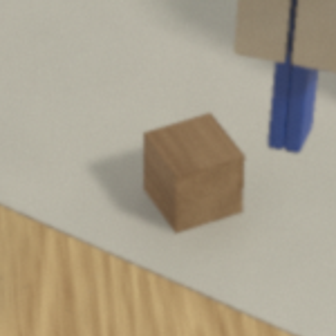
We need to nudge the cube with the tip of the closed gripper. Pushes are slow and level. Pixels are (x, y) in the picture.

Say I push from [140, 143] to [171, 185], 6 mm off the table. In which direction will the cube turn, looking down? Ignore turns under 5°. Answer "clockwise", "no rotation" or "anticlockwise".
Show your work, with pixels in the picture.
In the picture, it goes mostly down.
The center of mass is at [193, 172]. Projected to the push's height, it's at [192, 189].
The push's line passes left of the center of mass.
Pushing down, left of the center of mass, turns it counterclockwise.
Answer: anticlockwise
